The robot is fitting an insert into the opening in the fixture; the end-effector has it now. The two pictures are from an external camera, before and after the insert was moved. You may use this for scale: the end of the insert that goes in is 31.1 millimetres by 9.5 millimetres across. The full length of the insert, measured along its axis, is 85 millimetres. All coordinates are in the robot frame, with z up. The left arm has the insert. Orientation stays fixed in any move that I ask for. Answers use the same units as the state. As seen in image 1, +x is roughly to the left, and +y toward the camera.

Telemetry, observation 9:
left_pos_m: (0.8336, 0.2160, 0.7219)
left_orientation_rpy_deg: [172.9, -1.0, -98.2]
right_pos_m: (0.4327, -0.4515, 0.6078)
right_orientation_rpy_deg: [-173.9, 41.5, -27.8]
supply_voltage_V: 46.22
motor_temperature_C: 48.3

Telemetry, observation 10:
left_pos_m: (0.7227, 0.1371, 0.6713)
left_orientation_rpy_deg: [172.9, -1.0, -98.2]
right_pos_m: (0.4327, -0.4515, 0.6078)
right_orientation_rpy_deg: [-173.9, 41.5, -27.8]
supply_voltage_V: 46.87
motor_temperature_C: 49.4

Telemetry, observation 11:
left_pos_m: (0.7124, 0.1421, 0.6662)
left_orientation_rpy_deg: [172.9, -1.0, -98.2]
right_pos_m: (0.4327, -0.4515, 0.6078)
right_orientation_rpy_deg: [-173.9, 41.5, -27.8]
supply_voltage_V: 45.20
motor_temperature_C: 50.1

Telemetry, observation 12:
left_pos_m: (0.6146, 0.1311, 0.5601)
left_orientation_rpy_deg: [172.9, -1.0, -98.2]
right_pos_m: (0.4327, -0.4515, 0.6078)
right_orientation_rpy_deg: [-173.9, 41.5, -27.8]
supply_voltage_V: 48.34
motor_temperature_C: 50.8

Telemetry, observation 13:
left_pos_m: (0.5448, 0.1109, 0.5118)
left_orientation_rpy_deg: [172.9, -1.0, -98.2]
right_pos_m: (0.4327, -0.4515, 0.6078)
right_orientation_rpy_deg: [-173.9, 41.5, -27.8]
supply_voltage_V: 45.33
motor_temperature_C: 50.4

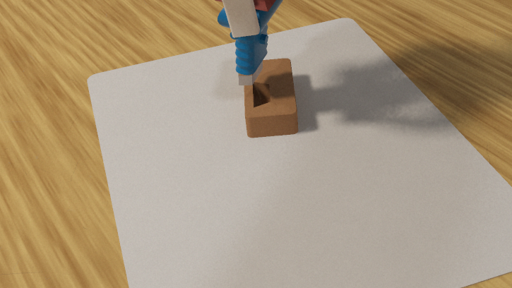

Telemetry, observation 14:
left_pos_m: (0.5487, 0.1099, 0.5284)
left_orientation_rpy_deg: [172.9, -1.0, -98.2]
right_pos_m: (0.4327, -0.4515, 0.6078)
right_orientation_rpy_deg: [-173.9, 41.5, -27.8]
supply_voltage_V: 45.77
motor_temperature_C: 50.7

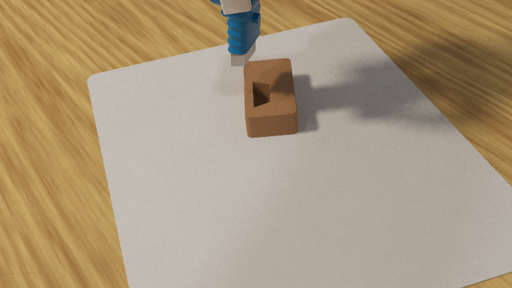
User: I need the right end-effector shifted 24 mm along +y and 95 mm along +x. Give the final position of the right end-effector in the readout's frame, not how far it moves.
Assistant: (0.5277, -0.4275, 0.6078)
